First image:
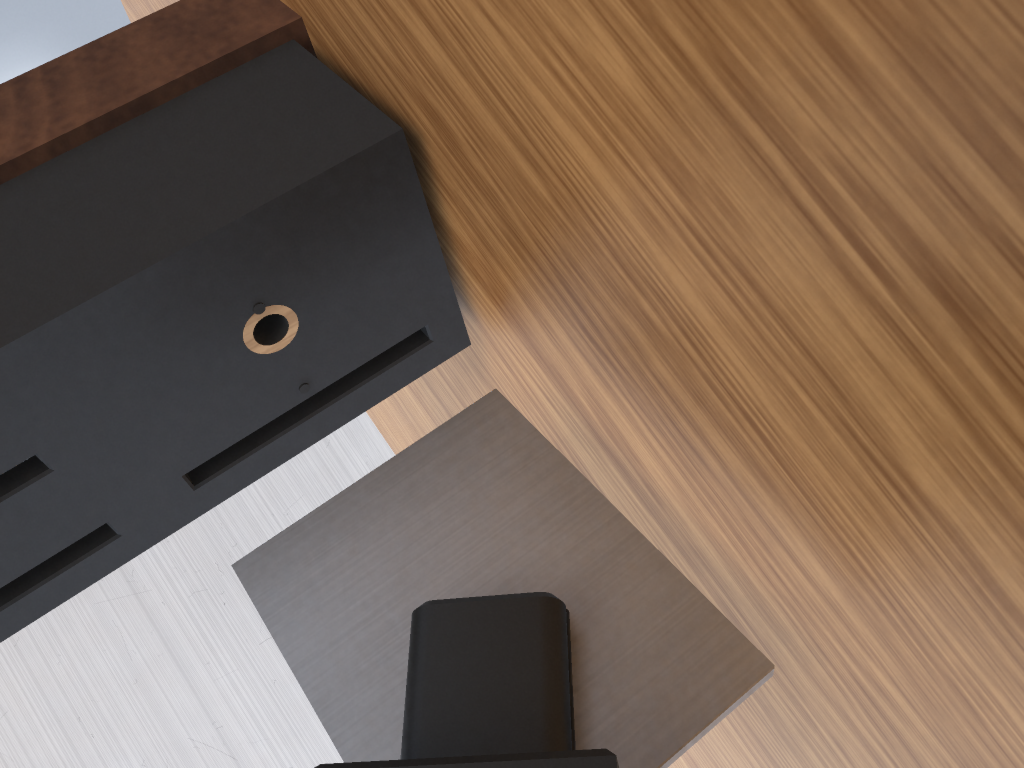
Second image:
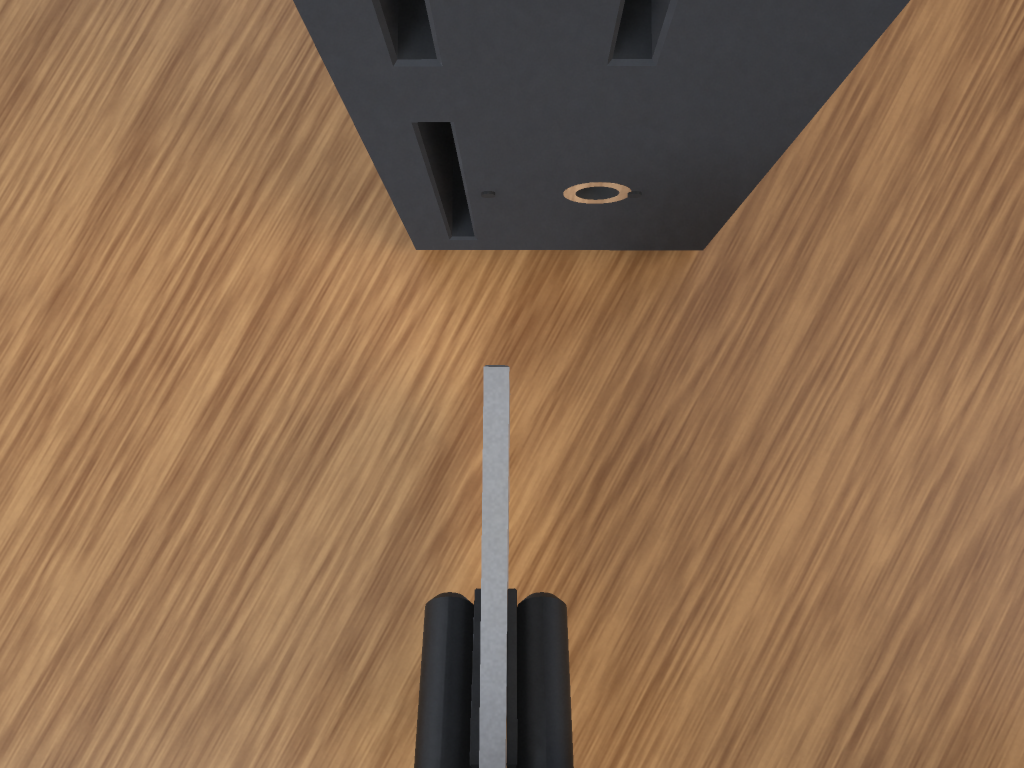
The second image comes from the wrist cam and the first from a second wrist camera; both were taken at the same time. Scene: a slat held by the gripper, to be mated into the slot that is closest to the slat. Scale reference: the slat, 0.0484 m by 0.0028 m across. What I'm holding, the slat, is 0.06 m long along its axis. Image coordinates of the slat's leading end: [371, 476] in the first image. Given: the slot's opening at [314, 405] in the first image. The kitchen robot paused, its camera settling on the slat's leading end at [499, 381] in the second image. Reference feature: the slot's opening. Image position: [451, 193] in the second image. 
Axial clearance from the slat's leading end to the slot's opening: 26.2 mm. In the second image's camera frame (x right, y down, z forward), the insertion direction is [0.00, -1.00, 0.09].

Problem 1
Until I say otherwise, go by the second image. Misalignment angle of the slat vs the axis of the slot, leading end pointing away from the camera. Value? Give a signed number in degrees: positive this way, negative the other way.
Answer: -1.3
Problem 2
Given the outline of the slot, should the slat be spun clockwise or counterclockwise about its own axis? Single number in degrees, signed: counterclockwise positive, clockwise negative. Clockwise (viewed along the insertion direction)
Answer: 0.7
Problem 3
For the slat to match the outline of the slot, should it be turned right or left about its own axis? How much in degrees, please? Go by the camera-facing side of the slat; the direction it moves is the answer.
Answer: 0.7 degrees left
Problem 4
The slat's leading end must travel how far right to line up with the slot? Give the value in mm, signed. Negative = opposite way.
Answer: -6.9
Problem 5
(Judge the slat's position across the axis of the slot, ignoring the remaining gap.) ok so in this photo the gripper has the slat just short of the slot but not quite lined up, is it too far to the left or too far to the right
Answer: too far to the right
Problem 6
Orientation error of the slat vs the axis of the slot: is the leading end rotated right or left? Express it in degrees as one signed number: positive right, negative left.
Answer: 0.2
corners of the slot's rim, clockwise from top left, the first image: [185, 476], [426, 327], [431, 340], [195, 488]
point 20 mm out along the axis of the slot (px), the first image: [365, 476]
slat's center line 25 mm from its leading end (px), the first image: [459, 588]
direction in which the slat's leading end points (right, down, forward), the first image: [-0.58, -0.56, 0.59]
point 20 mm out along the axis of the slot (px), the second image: [449, 336]
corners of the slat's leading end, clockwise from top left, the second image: [483, 364], [509, 365], [510, 392], [493, 392]
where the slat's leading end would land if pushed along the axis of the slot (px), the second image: [500, 193]
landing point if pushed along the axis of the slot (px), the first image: [301, 380]
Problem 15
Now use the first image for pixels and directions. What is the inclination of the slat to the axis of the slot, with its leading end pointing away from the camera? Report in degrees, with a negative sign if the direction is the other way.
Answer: -0.4
